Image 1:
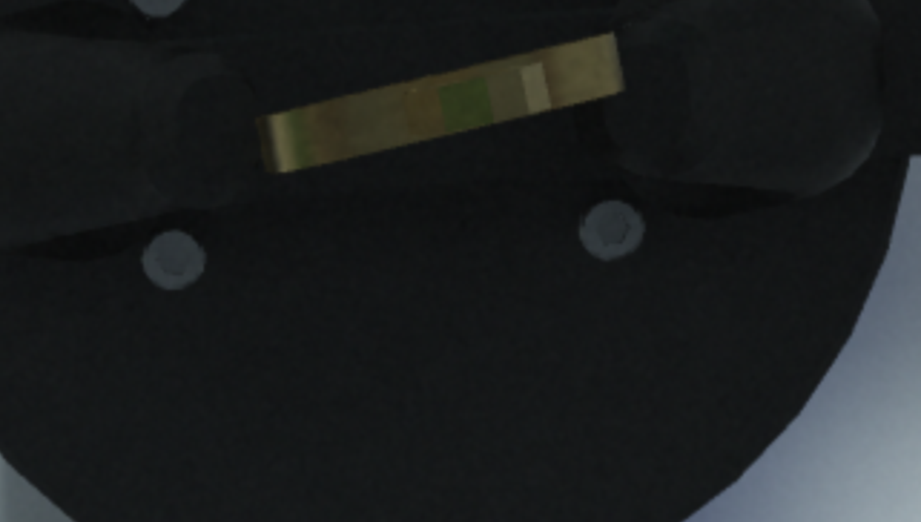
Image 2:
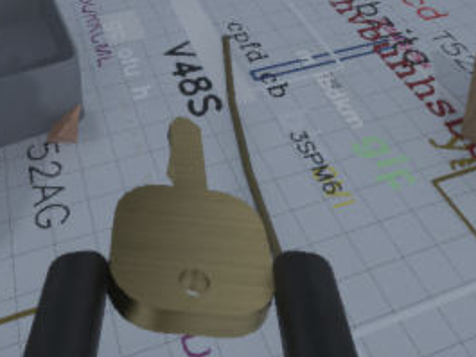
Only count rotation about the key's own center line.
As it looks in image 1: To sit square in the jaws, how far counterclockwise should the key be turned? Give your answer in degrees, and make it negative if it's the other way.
-9
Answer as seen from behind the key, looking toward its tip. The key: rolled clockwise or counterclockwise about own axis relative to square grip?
clockwise
